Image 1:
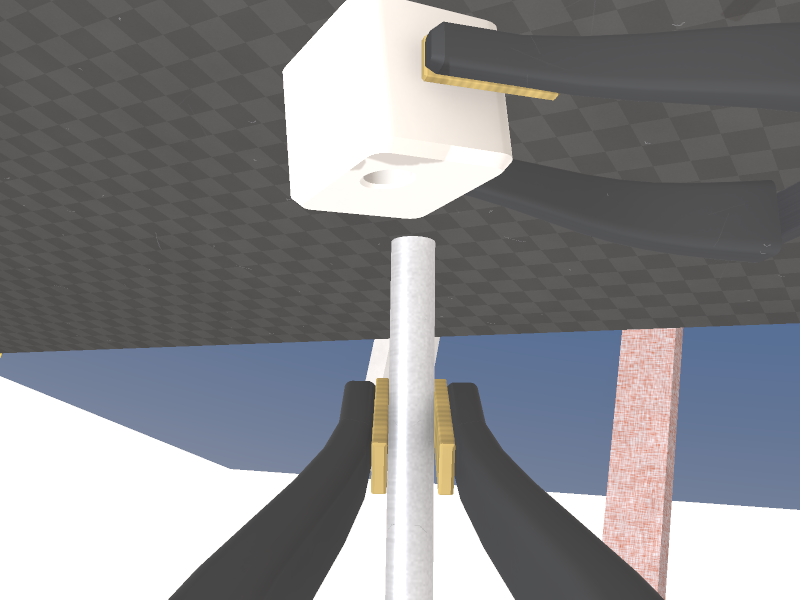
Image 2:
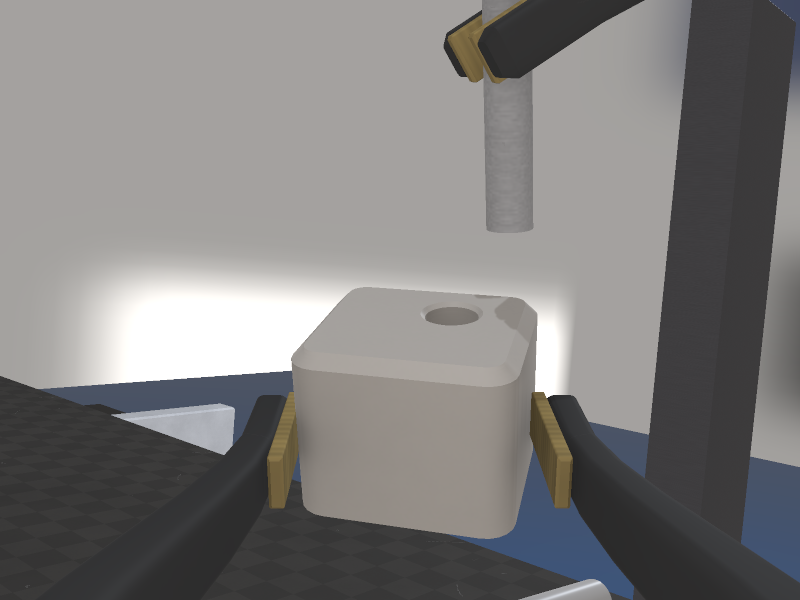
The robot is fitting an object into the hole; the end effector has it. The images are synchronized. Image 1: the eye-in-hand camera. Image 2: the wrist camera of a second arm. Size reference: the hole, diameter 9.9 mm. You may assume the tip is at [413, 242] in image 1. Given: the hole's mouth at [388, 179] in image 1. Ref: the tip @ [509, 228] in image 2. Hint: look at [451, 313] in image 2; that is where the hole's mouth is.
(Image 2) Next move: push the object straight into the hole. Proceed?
No. Swing the object's rear end 5.7° toward the viewer, pivoting on its tip. Move the object 10.3 mm to the left. Then slide it straight in.
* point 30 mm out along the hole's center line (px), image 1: [401, 325]
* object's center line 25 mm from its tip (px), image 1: [411, 375]
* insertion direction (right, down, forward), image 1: [-0.09, -0.98, 0.20]
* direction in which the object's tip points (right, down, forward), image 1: [0.01, -0.98, 0.21]
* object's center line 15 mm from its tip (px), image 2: [508, 142]
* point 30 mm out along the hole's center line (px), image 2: [450, 151]
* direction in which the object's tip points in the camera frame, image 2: [0.05, 0.96, 0.27]
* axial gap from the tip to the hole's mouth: 16.1 mm
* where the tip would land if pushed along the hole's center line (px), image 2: [508, 313]
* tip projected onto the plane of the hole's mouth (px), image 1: [405, 160]

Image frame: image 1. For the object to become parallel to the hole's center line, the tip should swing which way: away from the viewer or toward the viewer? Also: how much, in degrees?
0.7° toward
